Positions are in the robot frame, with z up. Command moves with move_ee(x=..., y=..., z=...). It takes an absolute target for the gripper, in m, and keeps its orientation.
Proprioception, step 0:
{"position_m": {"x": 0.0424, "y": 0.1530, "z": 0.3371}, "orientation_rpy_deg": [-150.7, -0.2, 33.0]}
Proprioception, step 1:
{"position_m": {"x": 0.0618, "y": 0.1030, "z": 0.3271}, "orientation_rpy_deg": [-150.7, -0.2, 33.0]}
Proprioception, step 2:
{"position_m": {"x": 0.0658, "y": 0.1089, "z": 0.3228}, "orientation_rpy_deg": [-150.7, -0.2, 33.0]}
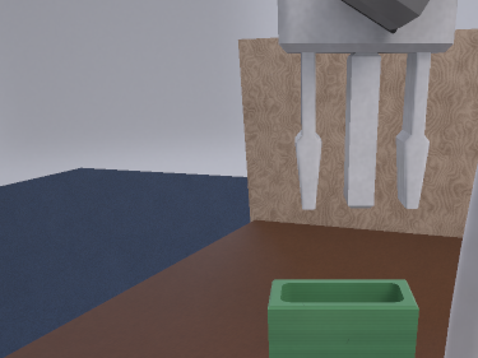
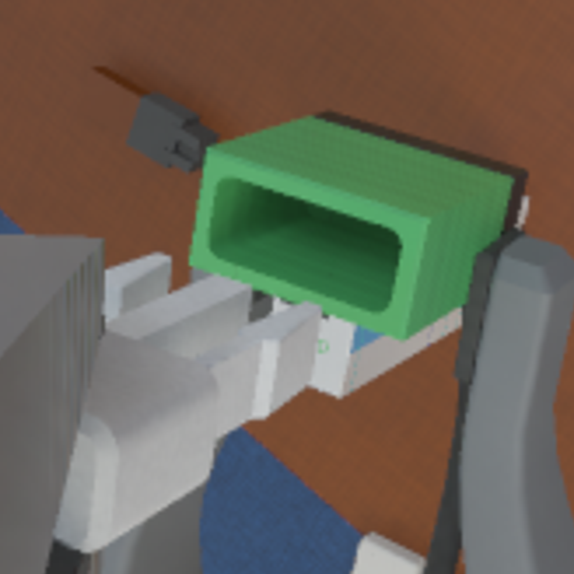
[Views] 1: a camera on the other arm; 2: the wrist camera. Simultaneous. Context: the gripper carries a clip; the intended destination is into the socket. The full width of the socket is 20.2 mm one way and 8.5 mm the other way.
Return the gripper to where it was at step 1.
move_ee(x=0.0618, y=0.1030, z=0.3271)
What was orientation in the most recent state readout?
[-150.7, -0.2, 33.0]
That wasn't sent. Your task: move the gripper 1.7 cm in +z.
move_ee(x=0.0658, y=0.1089, z=0.3398)
